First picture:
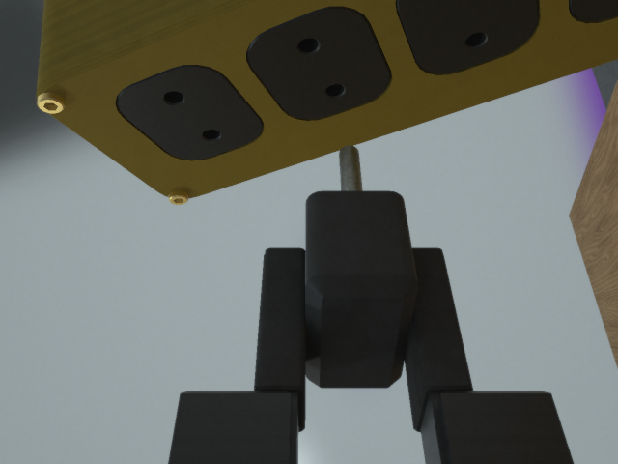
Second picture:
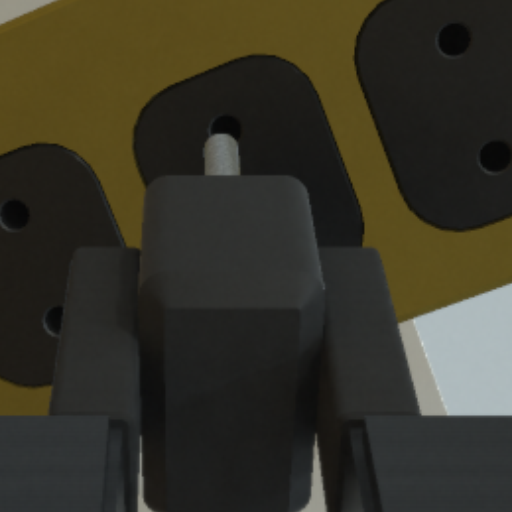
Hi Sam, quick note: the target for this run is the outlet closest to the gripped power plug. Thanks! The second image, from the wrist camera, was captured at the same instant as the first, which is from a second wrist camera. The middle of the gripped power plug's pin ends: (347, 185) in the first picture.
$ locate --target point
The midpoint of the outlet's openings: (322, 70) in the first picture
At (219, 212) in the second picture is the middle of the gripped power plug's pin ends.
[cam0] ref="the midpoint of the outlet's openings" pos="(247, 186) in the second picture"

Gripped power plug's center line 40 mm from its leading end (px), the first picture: (356, 326)
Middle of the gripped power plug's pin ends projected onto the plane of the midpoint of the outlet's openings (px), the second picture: (240, 181)
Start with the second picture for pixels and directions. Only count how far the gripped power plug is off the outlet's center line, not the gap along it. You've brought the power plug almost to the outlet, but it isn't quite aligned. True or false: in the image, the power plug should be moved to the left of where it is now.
False
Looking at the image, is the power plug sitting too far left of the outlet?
Yes
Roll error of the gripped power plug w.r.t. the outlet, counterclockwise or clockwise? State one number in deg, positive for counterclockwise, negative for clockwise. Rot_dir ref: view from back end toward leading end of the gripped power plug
-23
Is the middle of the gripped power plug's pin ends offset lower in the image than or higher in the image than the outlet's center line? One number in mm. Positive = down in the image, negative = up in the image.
-1
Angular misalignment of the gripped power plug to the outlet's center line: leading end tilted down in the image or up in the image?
Up
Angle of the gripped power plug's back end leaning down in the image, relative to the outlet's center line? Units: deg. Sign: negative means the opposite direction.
20
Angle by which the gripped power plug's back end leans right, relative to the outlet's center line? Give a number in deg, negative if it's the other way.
7
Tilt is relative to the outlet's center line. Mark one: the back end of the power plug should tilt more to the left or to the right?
left
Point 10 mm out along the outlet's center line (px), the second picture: (242, 195)
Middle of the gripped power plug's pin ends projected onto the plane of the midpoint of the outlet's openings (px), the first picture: (327, 71)
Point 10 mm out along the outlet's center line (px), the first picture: (327, 102)
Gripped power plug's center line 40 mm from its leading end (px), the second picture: (228, 391)
